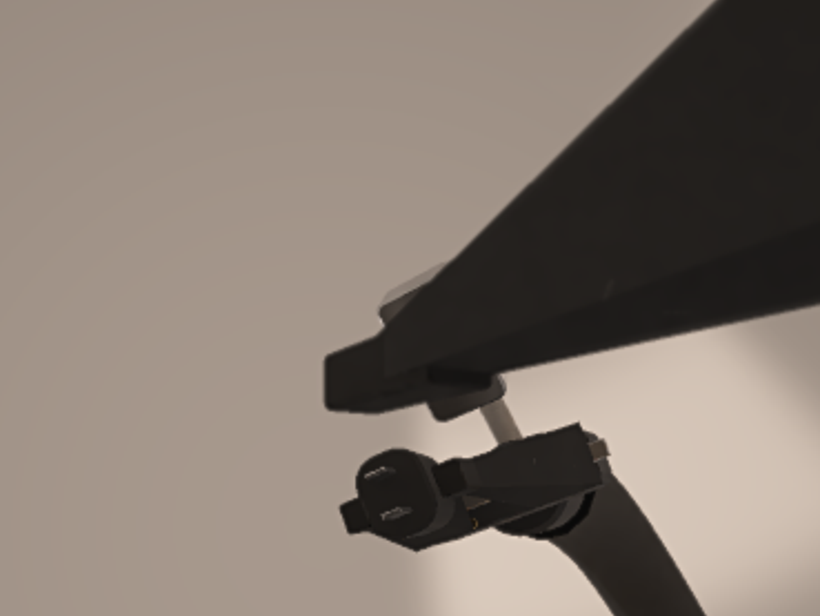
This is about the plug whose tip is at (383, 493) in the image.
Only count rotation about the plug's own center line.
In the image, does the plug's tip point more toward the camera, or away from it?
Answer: toward
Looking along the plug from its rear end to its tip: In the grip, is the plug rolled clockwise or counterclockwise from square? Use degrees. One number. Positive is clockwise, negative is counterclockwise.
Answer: 2
